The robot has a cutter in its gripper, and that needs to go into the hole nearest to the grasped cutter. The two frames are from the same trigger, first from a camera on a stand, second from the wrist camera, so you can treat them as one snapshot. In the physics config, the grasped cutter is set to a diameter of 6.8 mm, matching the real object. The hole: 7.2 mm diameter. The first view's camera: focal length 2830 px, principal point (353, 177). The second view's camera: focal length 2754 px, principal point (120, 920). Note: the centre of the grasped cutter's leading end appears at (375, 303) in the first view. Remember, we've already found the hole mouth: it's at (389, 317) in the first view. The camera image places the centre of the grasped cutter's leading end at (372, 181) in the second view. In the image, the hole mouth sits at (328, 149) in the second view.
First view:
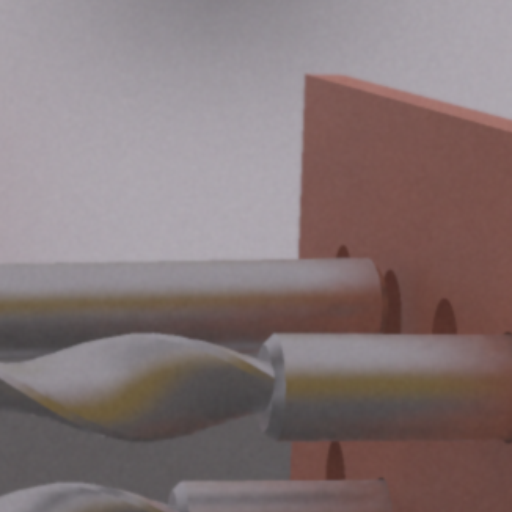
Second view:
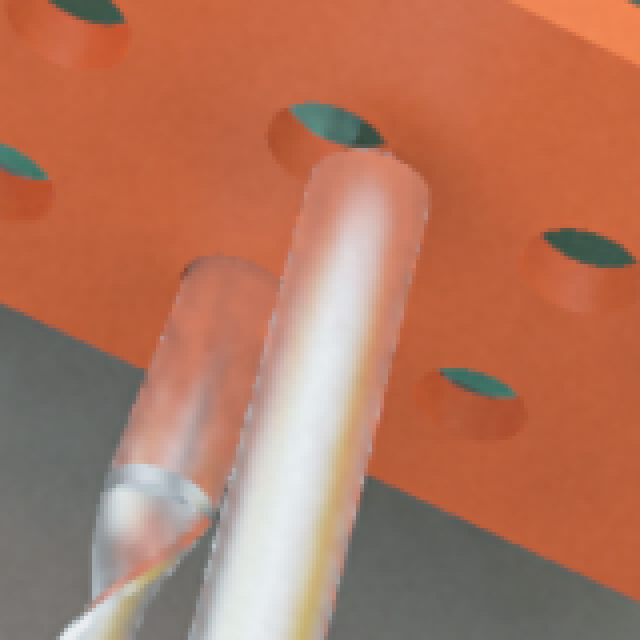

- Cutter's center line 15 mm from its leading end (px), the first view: (180, 307)
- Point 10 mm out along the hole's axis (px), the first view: (259, 316)
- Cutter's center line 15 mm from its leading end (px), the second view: (314, 410)
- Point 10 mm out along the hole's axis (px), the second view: (275, 290)
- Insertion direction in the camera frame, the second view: [0.32, -0.87, 0.38]
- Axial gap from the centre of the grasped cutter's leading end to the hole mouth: 1.8 mm
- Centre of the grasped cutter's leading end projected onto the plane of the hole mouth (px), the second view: (381, 156)
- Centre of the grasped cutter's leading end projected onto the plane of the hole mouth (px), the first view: (399, 303)
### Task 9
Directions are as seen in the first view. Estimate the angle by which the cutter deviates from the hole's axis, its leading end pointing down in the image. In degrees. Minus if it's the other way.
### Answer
-1
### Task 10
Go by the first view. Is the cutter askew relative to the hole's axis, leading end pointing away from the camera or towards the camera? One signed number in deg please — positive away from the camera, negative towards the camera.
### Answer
5
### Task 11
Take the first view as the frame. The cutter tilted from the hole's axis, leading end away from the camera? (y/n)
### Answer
Yes
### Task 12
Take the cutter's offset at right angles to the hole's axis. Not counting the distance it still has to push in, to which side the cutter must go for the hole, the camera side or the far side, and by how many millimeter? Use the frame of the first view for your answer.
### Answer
To the far side, 2.8 mm.
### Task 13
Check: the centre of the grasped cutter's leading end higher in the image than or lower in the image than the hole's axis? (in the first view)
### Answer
Higher
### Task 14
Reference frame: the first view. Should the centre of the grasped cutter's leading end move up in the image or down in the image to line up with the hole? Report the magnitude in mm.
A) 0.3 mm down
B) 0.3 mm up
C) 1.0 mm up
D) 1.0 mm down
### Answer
D
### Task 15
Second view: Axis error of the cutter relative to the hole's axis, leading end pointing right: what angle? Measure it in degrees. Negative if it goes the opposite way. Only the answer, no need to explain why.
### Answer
-5
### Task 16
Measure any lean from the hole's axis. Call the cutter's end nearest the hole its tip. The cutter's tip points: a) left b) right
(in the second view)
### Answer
a
